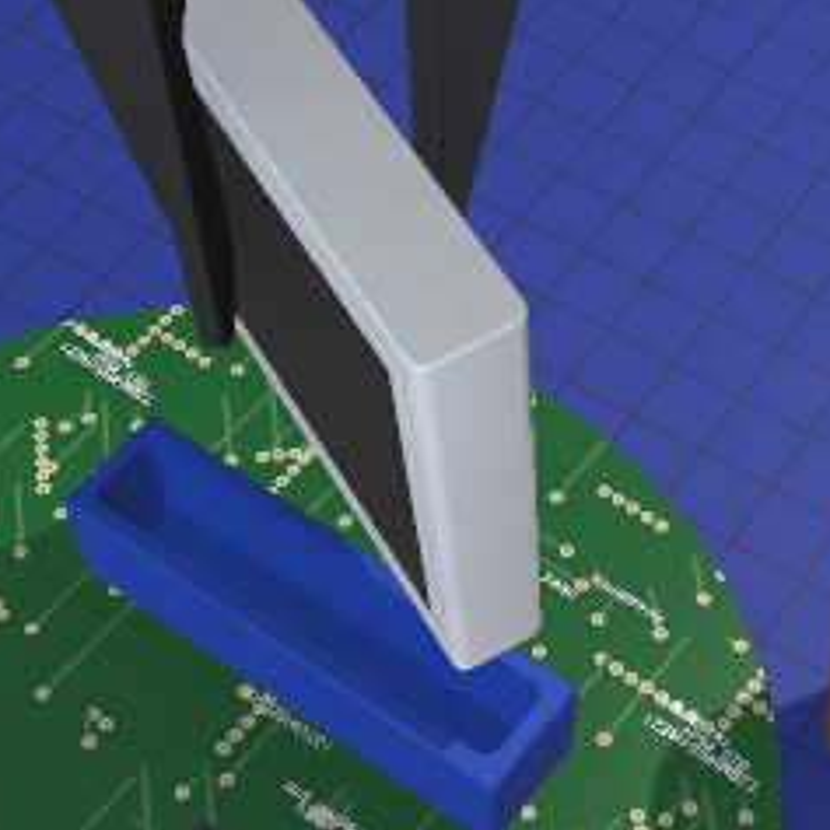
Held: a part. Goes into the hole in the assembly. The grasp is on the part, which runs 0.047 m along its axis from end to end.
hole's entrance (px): (313, 590)
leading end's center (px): (371, 453)
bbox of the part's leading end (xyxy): [212, 254, 546, 676]

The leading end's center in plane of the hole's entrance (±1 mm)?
no
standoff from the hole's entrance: 12 mm
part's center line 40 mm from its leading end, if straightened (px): (337, 138)
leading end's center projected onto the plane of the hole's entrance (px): (378, 522)

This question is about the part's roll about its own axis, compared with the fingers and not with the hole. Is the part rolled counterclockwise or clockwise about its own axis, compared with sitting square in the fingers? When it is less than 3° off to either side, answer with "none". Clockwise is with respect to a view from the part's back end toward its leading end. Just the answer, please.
counterclockwise

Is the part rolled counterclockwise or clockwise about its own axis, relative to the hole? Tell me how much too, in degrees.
clockwise, 23.4°

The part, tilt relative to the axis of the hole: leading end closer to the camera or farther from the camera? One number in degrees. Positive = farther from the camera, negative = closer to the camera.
+2.7

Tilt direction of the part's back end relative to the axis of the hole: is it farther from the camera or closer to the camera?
closer

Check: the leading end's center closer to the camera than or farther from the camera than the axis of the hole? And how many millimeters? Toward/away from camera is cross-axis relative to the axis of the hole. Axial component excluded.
farther, 8 mm

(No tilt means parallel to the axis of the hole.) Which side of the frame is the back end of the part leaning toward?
Left

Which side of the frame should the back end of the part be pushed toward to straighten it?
Right
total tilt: 4.6°
